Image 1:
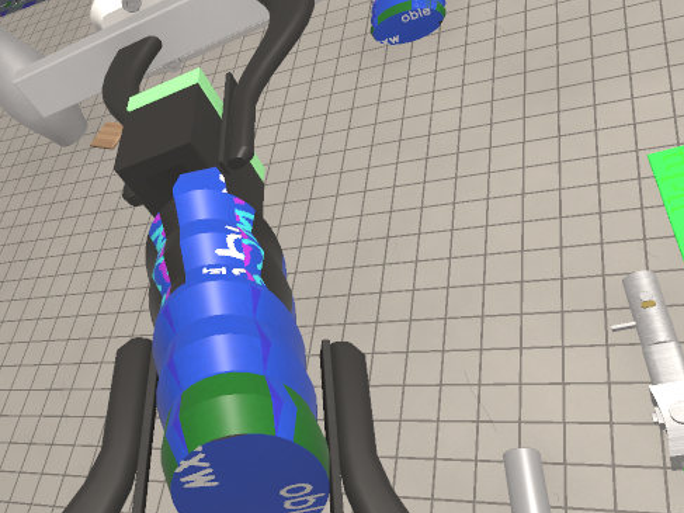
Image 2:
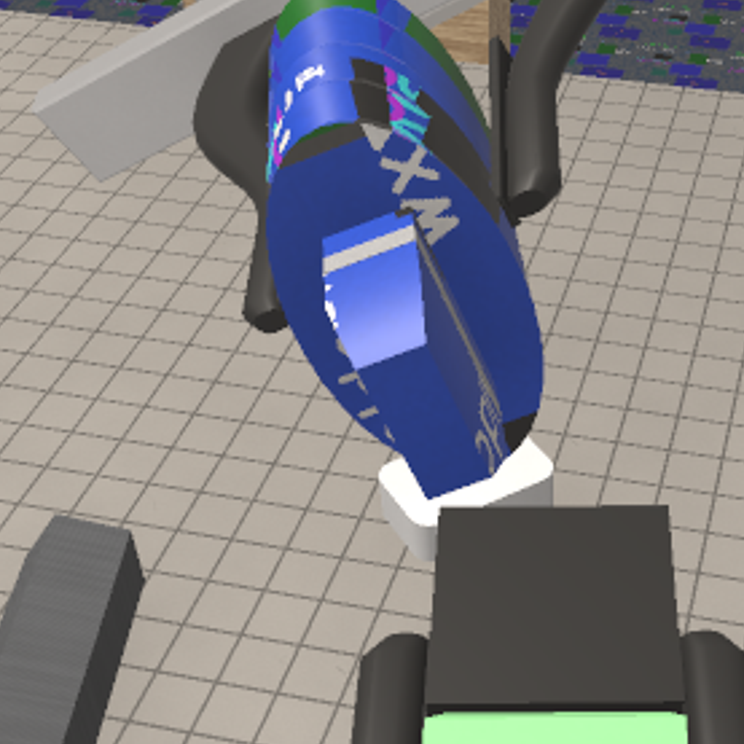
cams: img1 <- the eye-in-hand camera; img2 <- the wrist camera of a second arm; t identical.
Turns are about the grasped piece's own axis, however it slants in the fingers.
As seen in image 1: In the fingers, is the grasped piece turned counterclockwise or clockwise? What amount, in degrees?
Counterclockwise, 10 degrees
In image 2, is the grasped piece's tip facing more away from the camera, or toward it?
Toward
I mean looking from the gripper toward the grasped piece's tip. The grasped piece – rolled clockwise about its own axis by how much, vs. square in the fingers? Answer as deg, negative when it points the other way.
-10
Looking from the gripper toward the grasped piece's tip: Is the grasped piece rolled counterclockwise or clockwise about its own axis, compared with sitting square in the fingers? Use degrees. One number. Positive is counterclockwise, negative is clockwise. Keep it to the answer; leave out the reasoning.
10
